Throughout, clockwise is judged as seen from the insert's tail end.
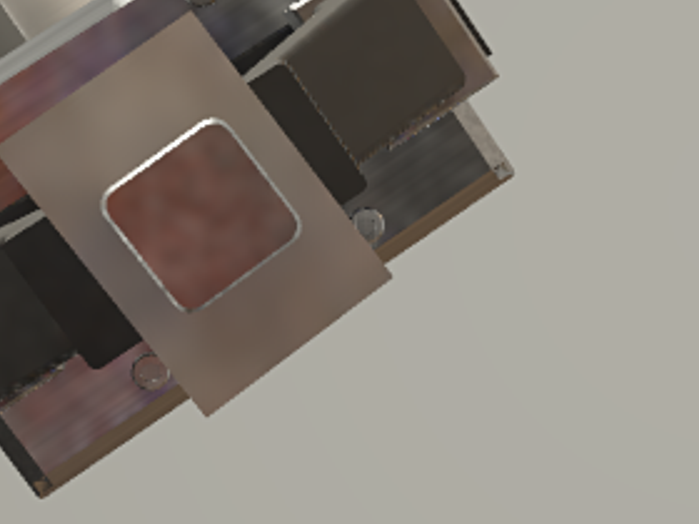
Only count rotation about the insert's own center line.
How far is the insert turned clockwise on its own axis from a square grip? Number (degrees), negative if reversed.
2
